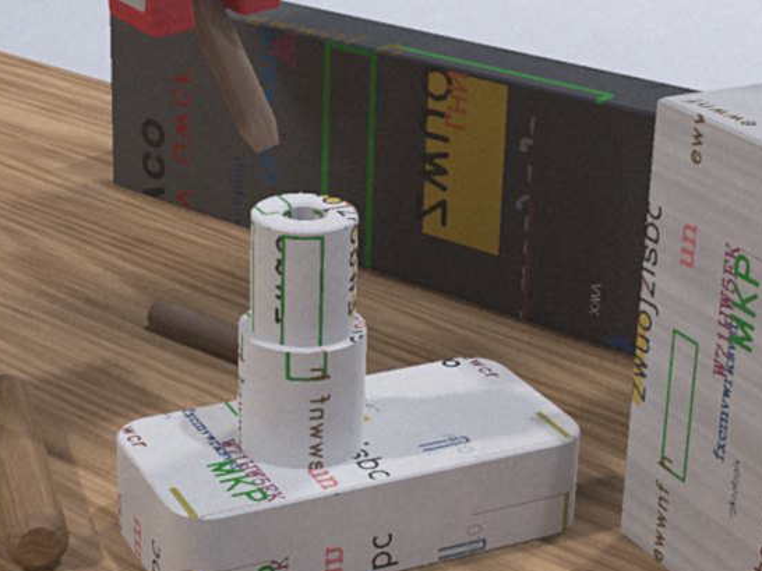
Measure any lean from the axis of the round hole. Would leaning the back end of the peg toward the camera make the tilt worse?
No
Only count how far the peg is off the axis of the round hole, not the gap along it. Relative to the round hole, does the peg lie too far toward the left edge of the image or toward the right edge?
It lies too far toward the left edge.
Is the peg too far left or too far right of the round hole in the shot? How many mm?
Left, 6.2 mm
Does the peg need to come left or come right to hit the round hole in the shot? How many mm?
Right, 6.2 mm
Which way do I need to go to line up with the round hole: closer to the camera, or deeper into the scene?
Closer to the camera.
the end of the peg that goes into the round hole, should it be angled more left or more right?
left
